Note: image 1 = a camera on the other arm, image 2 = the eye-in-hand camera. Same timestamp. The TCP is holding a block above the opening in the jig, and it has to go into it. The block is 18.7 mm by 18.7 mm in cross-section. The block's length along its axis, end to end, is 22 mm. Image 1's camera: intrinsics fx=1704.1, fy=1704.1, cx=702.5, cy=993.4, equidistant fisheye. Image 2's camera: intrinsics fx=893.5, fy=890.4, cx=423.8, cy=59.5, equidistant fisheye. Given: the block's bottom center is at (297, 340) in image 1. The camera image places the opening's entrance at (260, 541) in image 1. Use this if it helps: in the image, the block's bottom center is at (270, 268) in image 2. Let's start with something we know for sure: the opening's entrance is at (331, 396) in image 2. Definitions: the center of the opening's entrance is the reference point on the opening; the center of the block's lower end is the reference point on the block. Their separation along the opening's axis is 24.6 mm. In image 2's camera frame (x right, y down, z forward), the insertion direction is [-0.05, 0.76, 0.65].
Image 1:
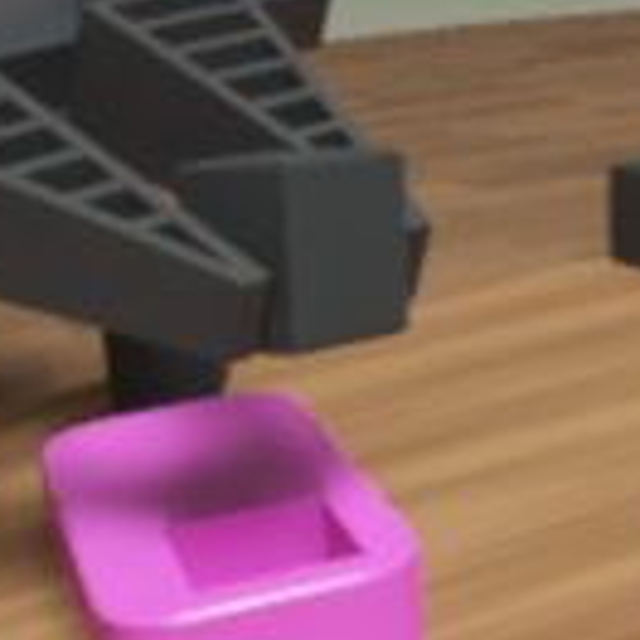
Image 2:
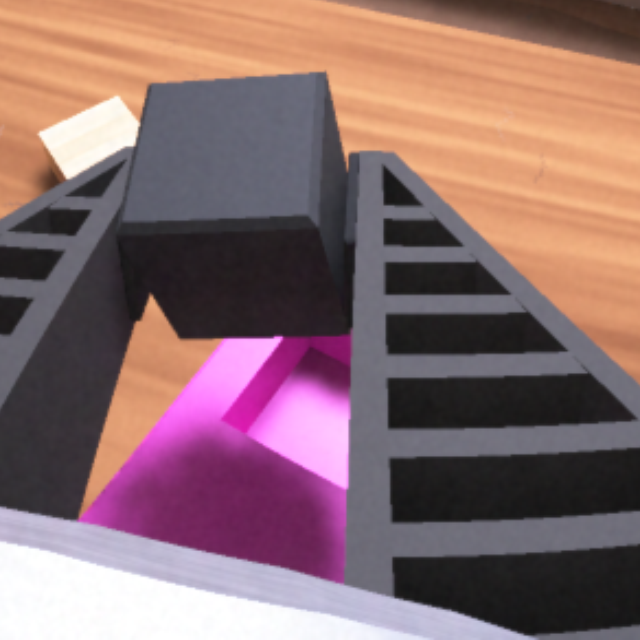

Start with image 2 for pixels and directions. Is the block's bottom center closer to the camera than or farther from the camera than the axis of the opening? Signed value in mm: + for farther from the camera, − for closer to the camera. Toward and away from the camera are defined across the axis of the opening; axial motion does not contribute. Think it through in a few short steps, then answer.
Image 2: bottom at (270, 268), opening at (331, 396)
Image 1: bottom at (297, 340), opening at (260, 541)
Let g be the gap along the axis, d the offset away from image 2's camera, and s the offset to the right in image 2
s ≈ -5.7 mm
In image 2 it looks 15.0 mm out along the axis: 0.46 g + 0.89 d + 0.05 s = 15.0
In image 1 it looks 23.1 mm out along the axis: 0.92 g - 0.26 d - 0.29 s = 23.1
Solving: g = 24.6 mm, d = 4.5 mm
Answer: 4.5

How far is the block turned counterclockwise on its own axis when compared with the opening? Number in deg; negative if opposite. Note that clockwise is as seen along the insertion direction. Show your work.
Across its bottom, its midline runs from (198, 270) to (344, 264)
Matched to the opening, that would run from (211, 239) to (334, 297)
So it's rolled about 29° counterclockwise
Answer: 29

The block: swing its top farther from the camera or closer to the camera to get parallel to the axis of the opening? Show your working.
Bottom at (270, 268)
20 mm back along its center line: (228, 160)
If it were straight, that would be at (254, 147)
The difference has a component of 9.6 px closer to the camera
At about 7.53 px/mm, that's 9.6 / 7.53 = 1.3 mm
Its top leans asin(1.3 / 20) = 4° that way, so its bottom points farther from the camera
Answer: Farther

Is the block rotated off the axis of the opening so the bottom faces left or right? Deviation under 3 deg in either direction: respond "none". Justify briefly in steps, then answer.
Bottom at (270, 268)
20 mm back along its center line: (228, 160)
If it were straight, that would be at (254, 147)
The difference has a component of 26.4 px left
At about 10.34 px/mm, that's 26.4 / 10.34 = 2.6 mm
Its top leans asin(2.6 / 20) = 7° that way, so its bottom points right
Answer: Right
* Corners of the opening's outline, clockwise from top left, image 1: (161, 529), (321, 494), (367, 554), (194, 593)
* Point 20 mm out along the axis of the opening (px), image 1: (242, 388)
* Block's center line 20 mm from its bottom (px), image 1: (289, 174)
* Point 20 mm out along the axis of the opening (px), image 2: (325, 317)
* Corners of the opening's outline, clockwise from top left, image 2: (306, 306), (440, 371), (361, 497), (220, 419)
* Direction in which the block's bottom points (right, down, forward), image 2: [0.07, 0.70, 0.71]
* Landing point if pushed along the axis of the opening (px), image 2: (285, 373)
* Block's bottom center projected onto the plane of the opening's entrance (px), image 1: (316, 528)

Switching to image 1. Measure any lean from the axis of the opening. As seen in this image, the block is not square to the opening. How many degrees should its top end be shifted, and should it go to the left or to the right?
2 degrees, to the left

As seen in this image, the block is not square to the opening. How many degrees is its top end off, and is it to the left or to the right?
2 degrees, to the right

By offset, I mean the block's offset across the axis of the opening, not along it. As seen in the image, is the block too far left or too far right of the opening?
Too far right

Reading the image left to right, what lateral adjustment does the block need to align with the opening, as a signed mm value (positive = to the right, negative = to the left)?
-7.0 mm
